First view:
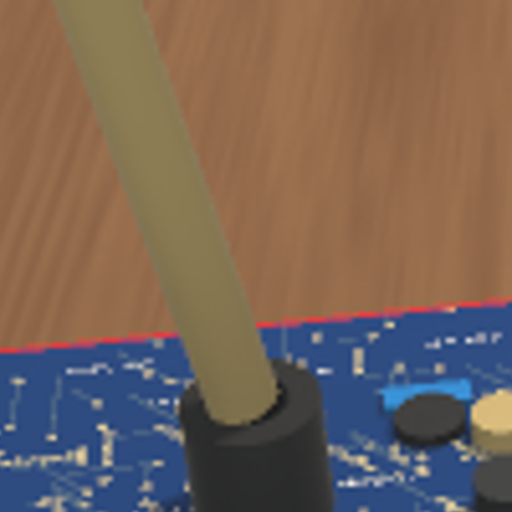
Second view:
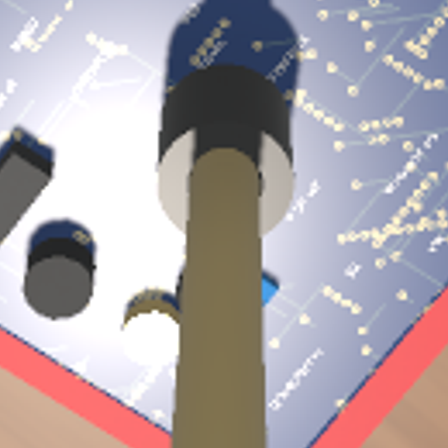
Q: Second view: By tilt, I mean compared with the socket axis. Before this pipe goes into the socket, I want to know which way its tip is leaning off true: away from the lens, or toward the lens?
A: Away from the lens
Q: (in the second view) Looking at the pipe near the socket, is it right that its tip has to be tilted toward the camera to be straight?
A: Yes
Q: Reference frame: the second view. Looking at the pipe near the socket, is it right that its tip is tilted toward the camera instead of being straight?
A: No
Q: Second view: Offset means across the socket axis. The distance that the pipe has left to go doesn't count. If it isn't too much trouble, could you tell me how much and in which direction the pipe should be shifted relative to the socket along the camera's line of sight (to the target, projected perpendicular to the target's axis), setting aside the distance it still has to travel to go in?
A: 1 mm away from the camera
